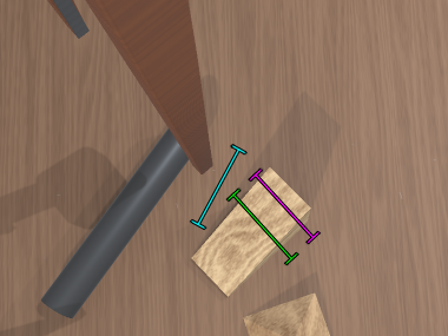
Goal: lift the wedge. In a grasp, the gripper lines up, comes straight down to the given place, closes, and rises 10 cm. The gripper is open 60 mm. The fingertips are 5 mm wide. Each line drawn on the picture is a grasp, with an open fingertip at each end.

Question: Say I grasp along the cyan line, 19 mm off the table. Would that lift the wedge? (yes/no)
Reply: no
